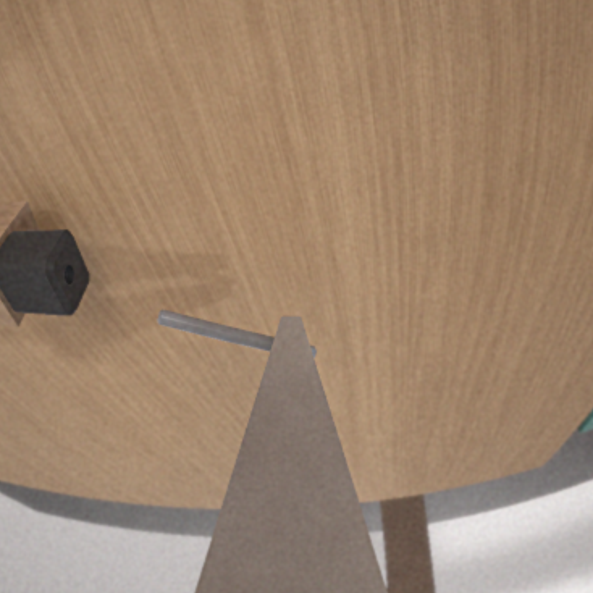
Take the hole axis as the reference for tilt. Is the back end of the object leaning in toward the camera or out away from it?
away
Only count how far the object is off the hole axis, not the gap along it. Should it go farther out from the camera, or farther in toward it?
Farther out from the camera, 5.4 mm.
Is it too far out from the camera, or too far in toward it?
Too far in toward the camera, 5.4 mm.
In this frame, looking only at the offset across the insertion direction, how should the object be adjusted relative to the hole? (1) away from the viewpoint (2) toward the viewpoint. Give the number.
1
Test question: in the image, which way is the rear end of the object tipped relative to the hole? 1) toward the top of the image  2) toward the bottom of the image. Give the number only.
2
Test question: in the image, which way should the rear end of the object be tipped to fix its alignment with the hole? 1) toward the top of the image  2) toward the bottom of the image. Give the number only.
1
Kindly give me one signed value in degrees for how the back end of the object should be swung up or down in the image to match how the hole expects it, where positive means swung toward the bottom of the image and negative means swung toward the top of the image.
-14.0°
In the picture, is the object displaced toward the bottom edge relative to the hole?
Yes
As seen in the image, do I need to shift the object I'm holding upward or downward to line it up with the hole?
upward
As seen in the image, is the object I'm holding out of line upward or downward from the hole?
downward
